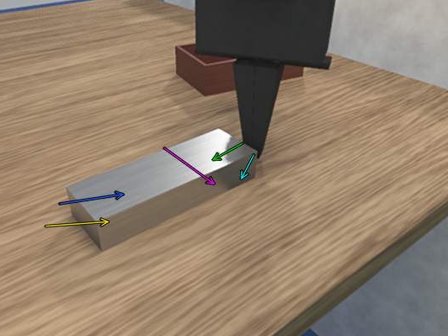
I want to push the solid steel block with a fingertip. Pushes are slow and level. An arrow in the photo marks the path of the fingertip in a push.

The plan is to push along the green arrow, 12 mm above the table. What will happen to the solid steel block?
It slides along with almost no turn.
